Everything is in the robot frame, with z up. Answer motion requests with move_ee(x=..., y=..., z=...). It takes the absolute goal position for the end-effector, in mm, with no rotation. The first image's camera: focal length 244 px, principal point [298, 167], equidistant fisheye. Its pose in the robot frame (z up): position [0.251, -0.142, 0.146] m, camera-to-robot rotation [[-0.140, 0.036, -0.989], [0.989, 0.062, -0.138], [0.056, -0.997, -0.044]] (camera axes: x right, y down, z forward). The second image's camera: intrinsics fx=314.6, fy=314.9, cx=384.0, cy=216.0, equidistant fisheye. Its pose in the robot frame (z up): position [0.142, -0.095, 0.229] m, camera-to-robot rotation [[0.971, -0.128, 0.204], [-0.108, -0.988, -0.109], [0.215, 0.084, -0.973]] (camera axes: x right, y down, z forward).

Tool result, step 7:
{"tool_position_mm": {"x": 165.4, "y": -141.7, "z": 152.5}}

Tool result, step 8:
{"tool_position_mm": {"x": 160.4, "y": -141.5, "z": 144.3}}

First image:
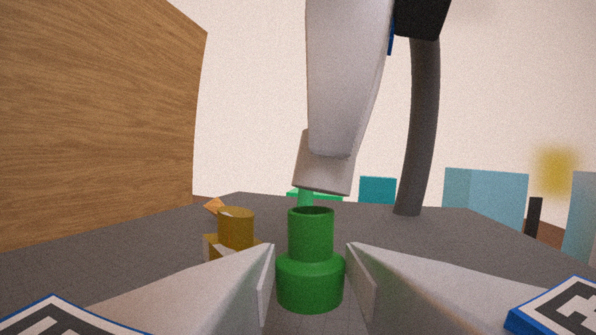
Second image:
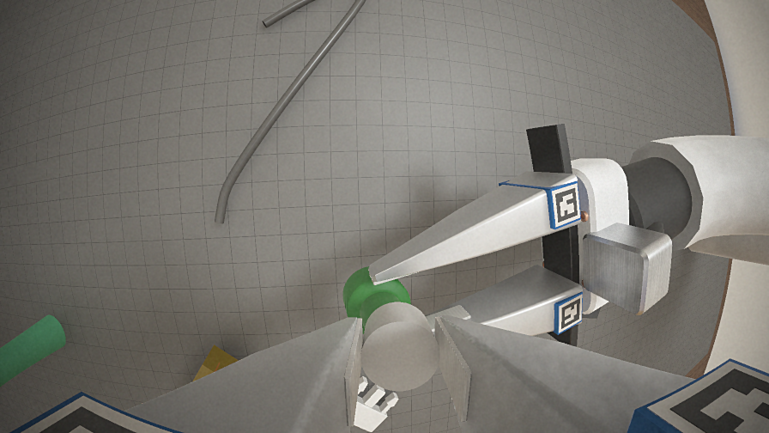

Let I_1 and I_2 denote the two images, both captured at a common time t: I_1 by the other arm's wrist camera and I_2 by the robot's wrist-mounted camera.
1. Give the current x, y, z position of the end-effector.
{"x": 160.4, "y": -141.5, "z": 144.3}
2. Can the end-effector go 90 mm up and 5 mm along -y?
move_ee(x=160.4, y=-146.5, z=234.3)
